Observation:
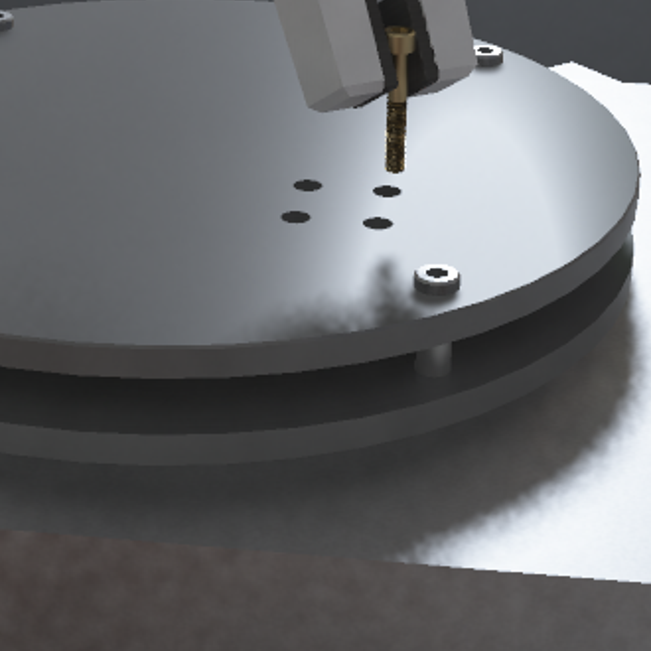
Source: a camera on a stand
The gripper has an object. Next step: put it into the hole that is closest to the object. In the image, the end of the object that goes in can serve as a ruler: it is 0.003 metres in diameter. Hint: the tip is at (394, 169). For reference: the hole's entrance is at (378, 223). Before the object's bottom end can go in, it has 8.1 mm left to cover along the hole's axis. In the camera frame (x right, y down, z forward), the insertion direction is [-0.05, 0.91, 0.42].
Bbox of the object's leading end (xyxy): [384, 165, 405, 173]
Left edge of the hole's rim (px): (362, 222)
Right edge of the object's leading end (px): (405, 170)
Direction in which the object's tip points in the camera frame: [-0.04, 0.90, 0.43]
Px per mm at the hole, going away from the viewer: 2.7
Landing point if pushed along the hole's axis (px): (393, 220)
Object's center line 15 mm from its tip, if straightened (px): (398, 73)

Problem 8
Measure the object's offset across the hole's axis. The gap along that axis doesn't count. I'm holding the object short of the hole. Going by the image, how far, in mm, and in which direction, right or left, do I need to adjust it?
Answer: 2 mm, left

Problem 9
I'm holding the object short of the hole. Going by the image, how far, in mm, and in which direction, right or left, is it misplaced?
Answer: 2 mm, right

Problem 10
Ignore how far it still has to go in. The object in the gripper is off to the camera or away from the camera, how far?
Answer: Away from the camera, 1 mm.

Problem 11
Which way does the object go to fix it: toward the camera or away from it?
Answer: Toward the camera, 1 mm.
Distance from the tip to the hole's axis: 3 mm
